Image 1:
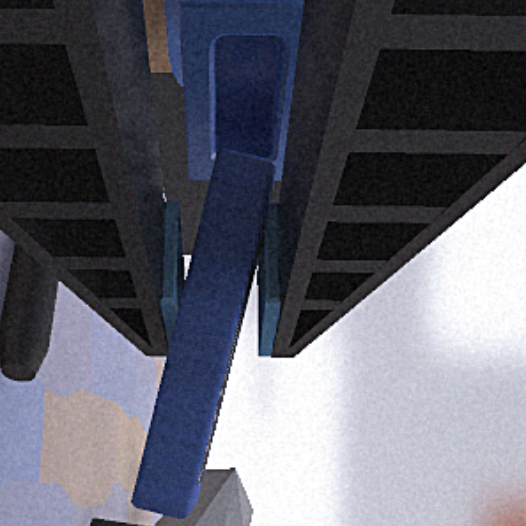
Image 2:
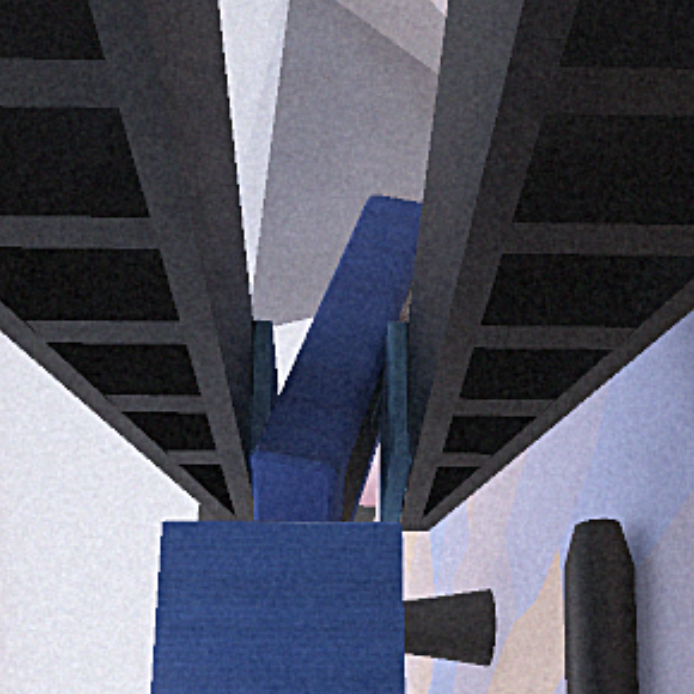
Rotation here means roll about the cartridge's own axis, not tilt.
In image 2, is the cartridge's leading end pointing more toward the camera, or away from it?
Toward
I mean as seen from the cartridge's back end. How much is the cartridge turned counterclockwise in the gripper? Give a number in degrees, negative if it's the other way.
2
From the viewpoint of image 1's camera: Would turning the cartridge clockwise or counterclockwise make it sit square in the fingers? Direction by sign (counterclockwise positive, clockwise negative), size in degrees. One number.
-2
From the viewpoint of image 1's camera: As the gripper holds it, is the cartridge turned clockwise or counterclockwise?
Counterclockwise
